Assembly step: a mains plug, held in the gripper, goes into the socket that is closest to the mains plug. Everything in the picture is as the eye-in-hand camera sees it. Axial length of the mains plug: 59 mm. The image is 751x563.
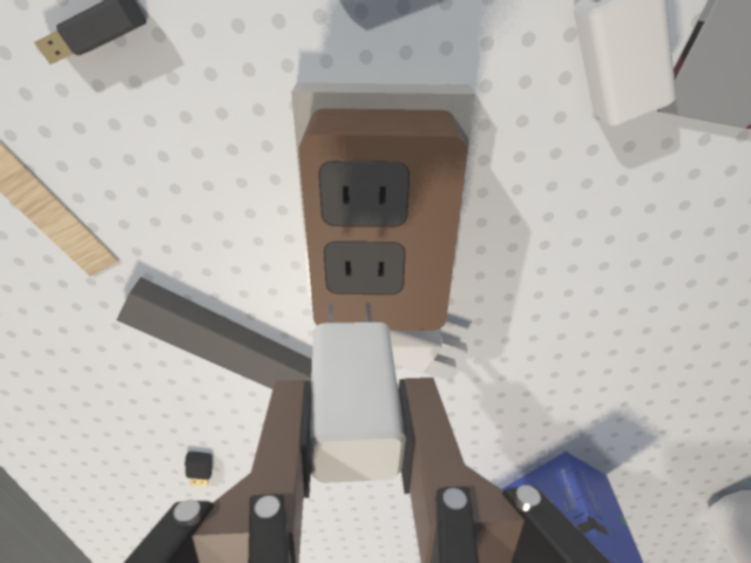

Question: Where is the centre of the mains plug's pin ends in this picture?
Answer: [349, 309]

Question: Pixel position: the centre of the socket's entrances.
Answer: [364, 269]

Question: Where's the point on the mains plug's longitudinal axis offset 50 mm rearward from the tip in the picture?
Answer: [355, 431]

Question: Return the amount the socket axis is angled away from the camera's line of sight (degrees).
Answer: 34°

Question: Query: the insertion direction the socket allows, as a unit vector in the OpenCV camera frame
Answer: [0.01, -0.58, 0.81]

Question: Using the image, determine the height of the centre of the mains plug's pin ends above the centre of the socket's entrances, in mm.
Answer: 22.8 mm

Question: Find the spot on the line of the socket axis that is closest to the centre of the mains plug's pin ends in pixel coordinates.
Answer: [362, 306]

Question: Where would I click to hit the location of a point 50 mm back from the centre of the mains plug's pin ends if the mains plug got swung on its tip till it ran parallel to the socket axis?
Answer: [339, 428]

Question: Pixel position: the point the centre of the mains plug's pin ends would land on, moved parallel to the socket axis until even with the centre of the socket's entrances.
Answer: [352, 271]

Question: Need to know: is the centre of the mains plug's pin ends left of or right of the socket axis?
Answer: Left

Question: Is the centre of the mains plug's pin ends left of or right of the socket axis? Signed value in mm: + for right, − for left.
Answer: -4.6

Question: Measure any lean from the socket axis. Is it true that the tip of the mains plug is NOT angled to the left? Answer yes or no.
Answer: no

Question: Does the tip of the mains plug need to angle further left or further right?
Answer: Further right

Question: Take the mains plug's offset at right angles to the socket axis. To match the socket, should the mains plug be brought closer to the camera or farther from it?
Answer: Closer

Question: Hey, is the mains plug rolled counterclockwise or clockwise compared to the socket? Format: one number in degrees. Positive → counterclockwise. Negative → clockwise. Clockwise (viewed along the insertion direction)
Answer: -2

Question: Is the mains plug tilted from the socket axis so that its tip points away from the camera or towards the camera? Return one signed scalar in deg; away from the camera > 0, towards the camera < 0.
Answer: -1

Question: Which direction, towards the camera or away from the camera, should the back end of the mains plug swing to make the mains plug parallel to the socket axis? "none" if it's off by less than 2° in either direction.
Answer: none
